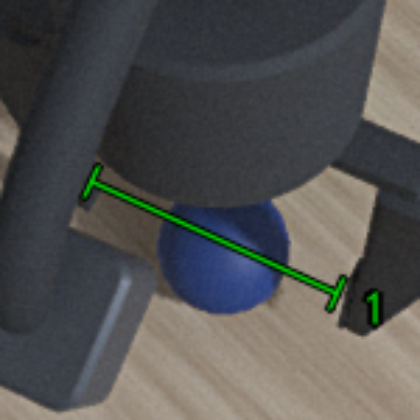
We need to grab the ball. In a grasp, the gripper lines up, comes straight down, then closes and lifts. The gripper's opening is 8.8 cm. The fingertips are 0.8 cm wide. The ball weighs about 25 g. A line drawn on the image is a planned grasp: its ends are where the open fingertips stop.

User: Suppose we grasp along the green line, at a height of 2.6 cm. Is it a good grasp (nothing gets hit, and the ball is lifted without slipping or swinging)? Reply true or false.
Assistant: true
